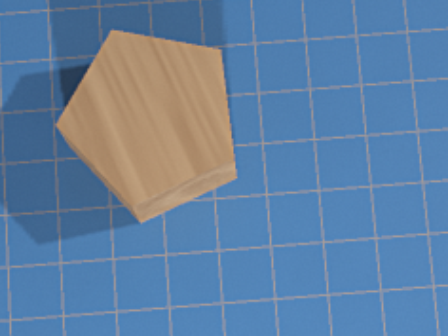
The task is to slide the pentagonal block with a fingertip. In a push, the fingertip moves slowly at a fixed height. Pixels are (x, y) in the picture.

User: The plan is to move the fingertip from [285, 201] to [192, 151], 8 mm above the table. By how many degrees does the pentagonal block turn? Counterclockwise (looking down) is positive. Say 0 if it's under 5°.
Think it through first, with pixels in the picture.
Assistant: In the picture, it goes mostly left.
The center of mass is at [155, 124]. Projected to the push's height, it's at [157, 131].
The push's line passes through the center of mass.
Pushing left, through the center of mass, slides it with almost no turn.
Answer: 0
